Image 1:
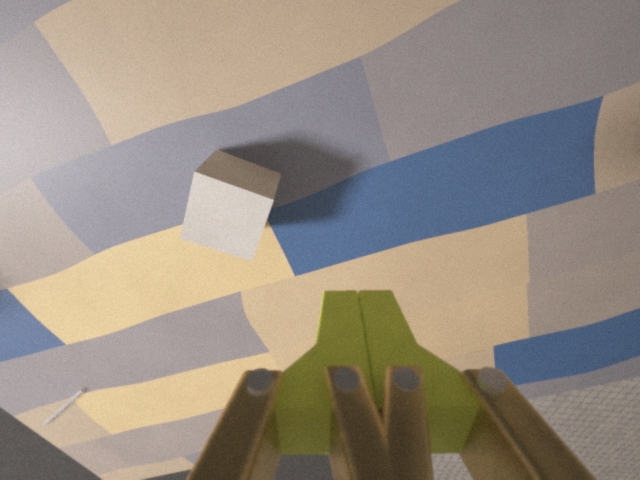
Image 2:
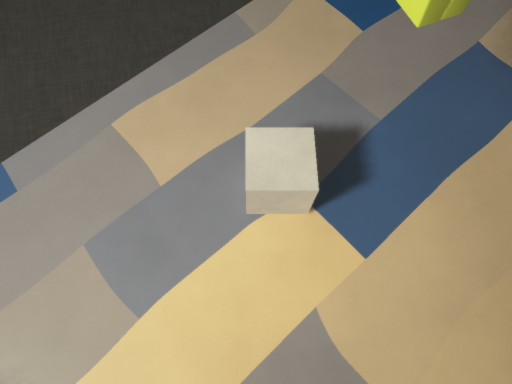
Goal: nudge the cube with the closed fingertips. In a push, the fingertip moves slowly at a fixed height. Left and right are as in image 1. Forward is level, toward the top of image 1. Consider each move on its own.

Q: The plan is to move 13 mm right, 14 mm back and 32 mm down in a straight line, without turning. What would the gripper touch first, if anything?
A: Nothing

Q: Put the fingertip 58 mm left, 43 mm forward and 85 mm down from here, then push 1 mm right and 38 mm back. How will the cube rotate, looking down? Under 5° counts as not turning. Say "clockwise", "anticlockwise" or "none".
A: anticlockwise

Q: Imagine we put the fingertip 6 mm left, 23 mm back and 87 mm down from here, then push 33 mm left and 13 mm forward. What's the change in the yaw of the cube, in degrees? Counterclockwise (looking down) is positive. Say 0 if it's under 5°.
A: 0

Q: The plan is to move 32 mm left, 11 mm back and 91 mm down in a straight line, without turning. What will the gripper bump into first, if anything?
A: The cube

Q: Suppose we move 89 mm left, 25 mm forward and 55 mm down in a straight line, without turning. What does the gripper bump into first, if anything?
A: Nothing
